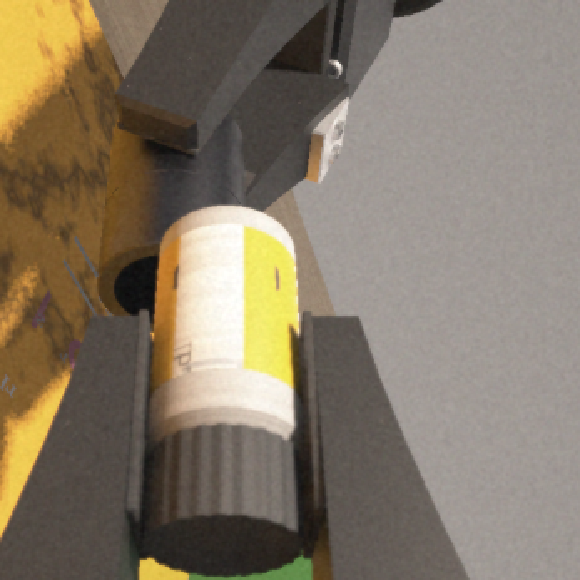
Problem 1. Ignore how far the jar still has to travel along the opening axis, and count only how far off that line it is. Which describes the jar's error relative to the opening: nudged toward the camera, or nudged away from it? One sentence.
It's nudged toward the camera.
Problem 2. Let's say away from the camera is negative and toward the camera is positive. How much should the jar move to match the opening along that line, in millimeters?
-25.5 mm
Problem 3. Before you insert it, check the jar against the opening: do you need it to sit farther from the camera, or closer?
Farther
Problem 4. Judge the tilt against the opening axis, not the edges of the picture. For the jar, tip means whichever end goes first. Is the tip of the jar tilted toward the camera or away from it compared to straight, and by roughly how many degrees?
Away from the camera, 2°
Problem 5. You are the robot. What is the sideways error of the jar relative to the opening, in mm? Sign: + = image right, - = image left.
+9.4 mm
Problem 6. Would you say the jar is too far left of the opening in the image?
No
